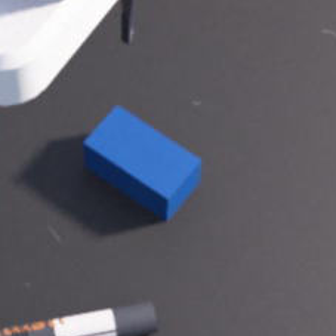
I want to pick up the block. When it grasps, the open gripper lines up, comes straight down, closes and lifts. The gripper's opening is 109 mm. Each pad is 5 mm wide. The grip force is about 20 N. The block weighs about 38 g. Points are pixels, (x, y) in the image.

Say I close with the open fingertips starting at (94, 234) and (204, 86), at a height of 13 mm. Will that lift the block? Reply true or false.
true
